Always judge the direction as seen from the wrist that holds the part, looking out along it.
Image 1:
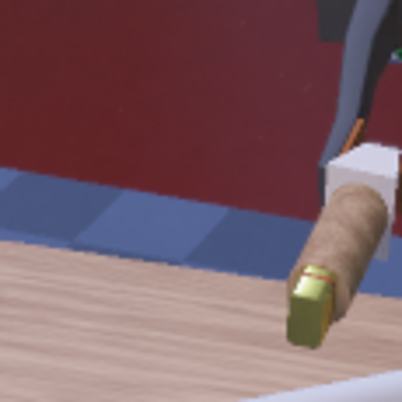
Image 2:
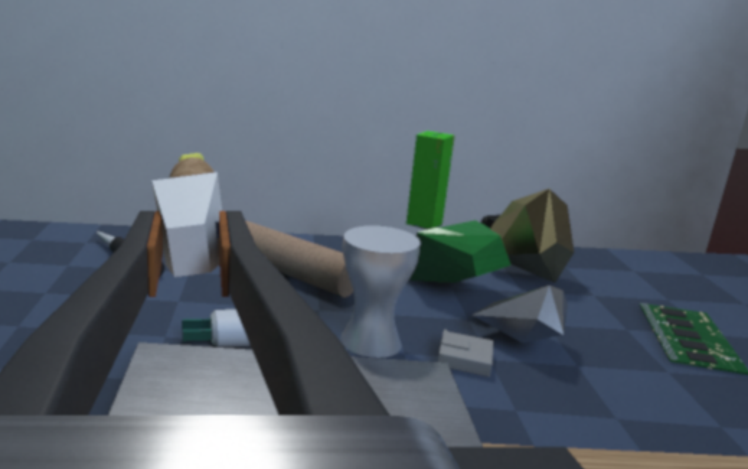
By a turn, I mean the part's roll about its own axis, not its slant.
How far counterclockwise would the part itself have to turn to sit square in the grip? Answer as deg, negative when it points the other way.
-7.5
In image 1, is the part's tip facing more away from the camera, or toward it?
Toward
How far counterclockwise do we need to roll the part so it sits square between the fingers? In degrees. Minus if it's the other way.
-7.5
